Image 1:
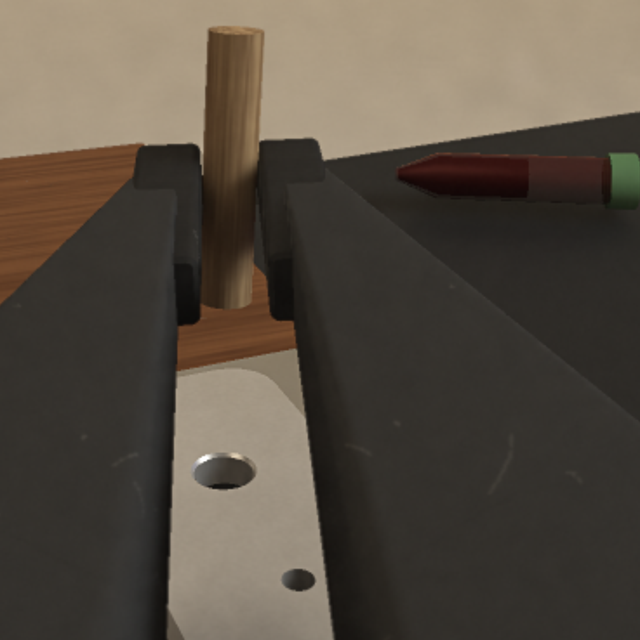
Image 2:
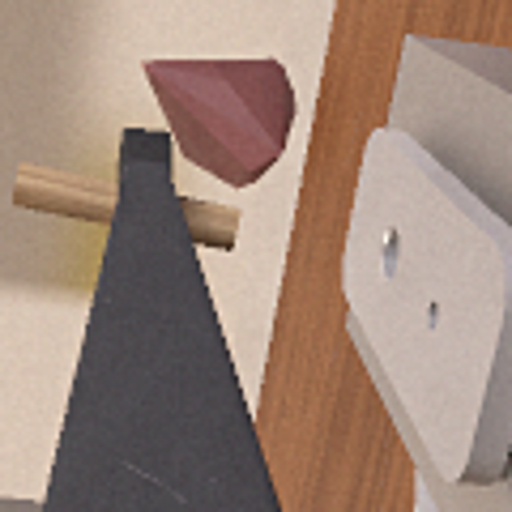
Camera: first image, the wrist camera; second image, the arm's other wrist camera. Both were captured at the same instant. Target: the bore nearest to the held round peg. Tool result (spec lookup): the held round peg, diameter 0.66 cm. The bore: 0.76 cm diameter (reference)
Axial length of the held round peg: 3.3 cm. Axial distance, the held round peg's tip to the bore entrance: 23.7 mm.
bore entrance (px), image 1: [223, 470]
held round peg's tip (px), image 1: [224, 299]
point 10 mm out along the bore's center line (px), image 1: [222, 401]
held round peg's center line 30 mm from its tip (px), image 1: [234, 59]
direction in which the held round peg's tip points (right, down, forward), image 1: [-0.04, 0.98, 0.22]
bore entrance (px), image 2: [389, 254]
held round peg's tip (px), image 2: [235, 230]
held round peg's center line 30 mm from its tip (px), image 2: [39, 188]
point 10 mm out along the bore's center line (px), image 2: [324, 245]
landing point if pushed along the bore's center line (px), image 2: [389, 249]
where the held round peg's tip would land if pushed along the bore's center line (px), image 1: [226, 467]

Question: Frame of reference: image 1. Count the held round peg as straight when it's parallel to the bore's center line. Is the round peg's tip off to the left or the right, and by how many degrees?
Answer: The left, 3°

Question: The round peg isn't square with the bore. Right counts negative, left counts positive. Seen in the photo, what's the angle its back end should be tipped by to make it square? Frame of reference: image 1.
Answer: 3°

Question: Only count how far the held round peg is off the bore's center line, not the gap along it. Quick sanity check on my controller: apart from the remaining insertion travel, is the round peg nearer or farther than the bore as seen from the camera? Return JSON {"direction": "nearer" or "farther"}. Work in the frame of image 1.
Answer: {"direction": "farther"}

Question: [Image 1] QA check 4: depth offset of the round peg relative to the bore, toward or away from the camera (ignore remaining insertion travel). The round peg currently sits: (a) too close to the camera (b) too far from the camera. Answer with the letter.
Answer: b

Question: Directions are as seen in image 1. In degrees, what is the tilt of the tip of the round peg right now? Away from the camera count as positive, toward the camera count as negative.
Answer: -4°

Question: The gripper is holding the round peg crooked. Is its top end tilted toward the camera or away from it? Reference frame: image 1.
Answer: away

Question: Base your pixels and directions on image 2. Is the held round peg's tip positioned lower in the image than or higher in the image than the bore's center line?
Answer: higher
